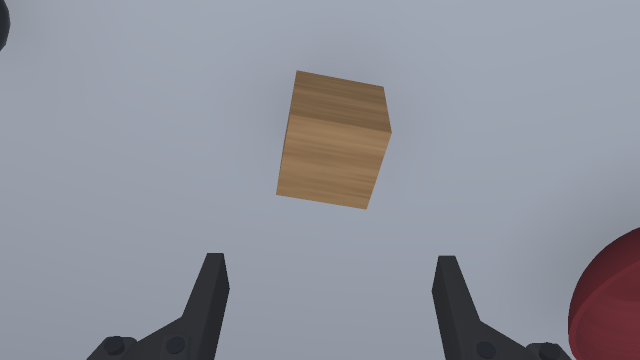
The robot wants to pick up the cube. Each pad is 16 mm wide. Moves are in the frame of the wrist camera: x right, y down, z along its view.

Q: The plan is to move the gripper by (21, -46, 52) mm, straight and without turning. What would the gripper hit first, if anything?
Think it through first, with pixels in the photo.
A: Path of the gripper's tip: (330, 272) to (378, 137)
Height above the table: 76 mm to 6 mm
After 43 mm, a finger hits the cube at (276, 193).
Answer: The cube

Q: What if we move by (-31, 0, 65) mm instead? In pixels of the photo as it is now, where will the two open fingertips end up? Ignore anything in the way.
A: (183, 244) and (328, 245)

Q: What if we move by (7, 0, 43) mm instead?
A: (265, 251) and (427, 253)

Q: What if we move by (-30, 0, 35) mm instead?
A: (166, 254) and (334, 256)

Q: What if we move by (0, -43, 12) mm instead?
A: (233, 135) and (426, 136)
